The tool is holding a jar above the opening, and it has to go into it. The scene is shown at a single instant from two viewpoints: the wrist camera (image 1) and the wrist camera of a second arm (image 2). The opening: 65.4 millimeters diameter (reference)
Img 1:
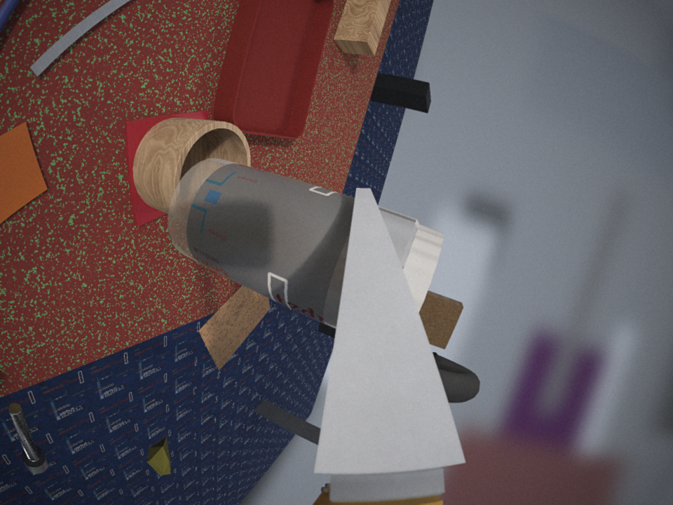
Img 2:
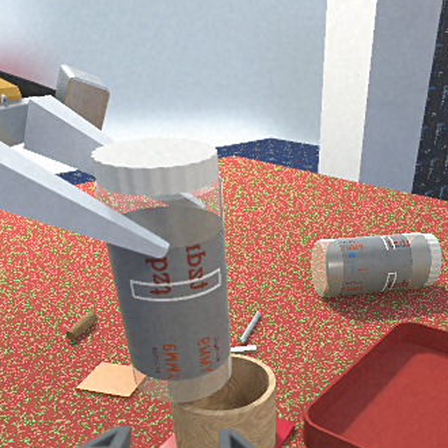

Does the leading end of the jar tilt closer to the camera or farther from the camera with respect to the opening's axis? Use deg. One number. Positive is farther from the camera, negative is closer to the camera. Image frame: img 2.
3
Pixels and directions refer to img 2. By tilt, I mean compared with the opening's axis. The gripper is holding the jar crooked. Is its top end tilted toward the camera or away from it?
toward
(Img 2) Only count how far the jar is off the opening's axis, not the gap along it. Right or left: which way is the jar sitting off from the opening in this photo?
left
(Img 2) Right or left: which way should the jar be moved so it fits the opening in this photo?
right
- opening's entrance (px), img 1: (217, 175)
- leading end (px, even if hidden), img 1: (204, 207)
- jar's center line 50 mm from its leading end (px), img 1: (267, 232)
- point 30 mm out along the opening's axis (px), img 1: (250, 184)
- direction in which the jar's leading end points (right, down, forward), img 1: [-0.91, -0.35, 0.24]
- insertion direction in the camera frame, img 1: [-0.90, -0.32, 0.28]
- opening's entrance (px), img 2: (222, 381)
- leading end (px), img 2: (183, 373)
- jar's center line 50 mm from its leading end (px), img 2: (175, 307)
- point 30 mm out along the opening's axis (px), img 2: (219, 343)
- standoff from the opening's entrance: 9 mm
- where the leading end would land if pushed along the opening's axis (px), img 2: (185, 384)
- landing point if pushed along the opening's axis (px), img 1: (195, 204)
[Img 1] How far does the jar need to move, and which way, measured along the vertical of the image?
22 mm toward the top
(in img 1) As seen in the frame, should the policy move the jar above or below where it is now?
Above
